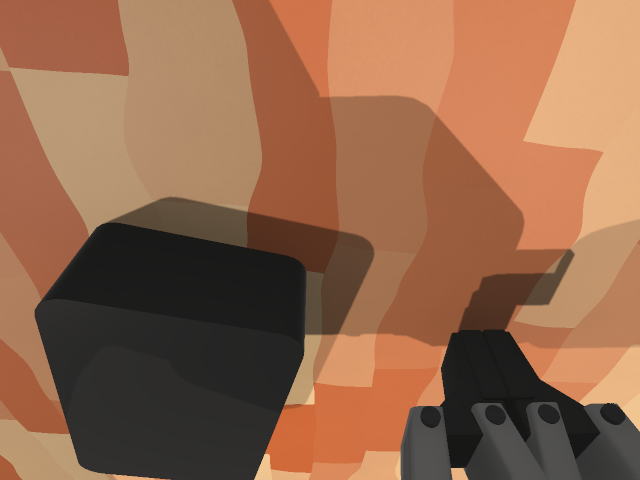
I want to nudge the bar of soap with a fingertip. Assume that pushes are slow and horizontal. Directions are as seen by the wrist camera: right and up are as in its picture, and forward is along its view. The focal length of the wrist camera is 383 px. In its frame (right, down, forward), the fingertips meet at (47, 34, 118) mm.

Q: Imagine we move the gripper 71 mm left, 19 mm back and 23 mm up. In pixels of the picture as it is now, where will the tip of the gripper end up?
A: (225, 284)

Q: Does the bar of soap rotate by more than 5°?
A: Yes
